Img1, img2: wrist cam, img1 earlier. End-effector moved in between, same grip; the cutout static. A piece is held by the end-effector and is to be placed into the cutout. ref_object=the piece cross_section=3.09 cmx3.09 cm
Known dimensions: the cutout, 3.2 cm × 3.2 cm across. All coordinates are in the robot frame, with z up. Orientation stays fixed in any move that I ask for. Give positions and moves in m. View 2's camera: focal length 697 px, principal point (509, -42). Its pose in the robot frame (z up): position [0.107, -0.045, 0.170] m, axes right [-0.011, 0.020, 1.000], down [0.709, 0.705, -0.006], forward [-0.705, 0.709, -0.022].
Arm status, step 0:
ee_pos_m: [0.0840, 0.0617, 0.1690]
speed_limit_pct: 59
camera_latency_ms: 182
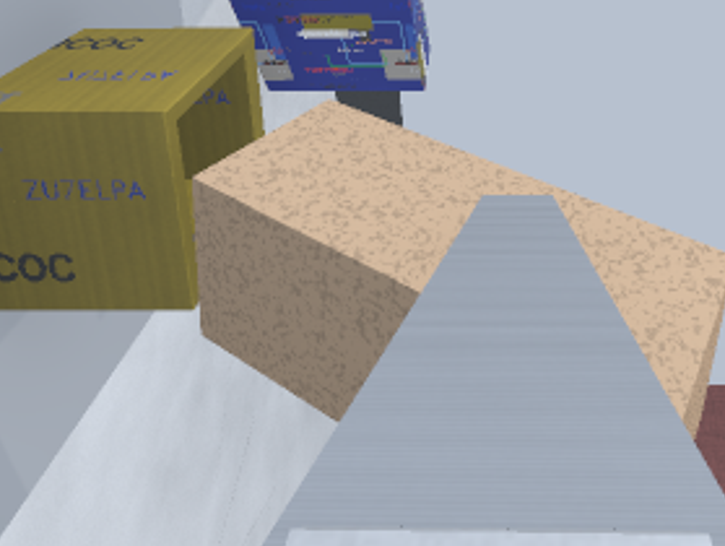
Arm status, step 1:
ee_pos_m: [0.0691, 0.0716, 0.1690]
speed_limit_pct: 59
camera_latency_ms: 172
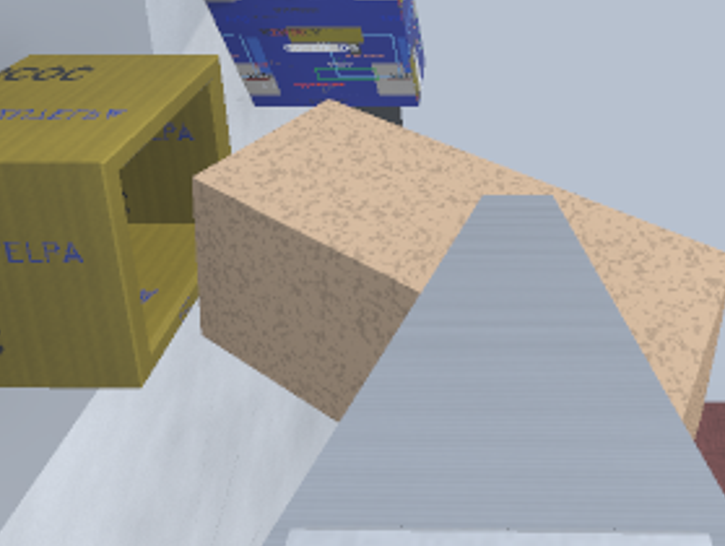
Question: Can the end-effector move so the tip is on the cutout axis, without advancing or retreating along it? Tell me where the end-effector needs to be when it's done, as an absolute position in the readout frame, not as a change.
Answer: [0.0685, 0.0704, 0.1690]
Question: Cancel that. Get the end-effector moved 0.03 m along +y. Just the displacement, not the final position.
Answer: [0.0000, 0.0300, 0.0000]
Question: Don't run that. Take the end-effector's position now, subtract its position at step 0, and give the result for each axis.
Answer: [-0.0149, 0.0099, 0.0000]
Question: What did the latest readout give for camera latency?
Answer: 172 ms
